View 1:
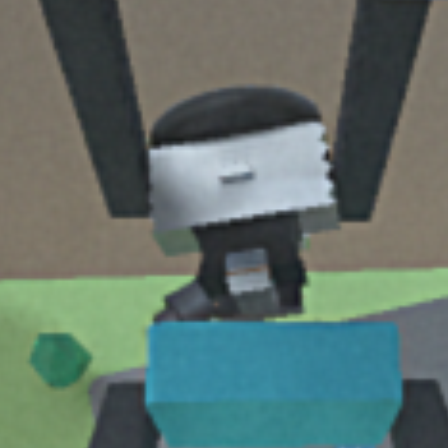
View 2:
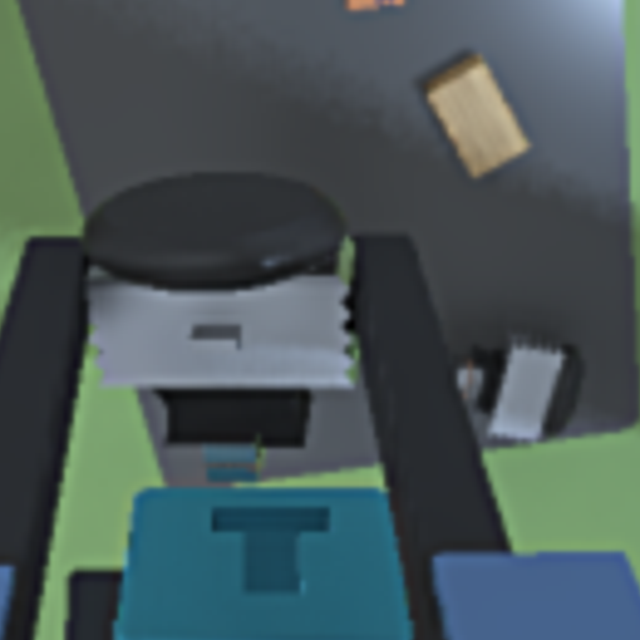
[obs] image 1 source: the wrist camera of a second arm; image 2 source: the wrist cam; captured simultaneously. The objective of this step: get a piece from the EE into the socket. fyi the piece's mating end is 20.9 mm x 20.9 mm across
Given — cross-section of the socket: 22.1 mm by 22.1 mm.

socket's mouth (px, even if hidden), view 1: (281, 358)
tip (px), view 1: (257, 306)
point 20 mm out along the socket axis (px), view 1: (280, 272)
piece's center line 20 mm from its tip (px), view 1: (247, 226)
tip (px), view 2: (242, 446)
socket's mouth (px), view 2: (271, 547)
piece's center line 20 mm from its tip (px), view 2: (230, 356)
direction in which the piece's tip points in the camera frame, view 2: [0.08, 0.82, 0.57]
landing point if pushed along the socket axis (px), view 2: (242, 512)
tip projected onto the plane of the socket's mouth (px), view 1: (258, 371)

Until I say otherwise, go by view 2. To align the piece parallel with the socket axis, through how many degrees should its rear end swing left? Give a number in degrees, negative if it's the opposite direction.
-6

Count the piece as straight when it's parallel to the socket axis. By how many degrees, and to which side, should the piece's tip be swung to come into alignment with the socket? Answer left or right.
6 degrees, left

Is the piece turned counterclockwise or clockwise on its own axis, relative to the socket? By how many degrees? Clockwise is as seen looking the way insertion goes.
8° clockwise

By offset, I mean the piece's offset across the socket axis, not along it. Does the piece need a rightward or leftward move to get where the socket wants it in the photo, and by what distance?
Rightward, 5 mm

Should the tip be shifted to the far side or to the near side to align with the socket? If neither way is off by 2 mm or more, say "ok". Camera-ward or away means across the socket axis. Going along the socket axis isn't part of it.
near side

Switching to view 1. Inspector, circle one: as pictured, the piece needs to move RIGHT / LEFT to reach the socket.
Right

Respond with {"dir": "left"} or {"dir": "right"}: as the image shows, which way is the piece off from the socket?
{"dir": "left"}
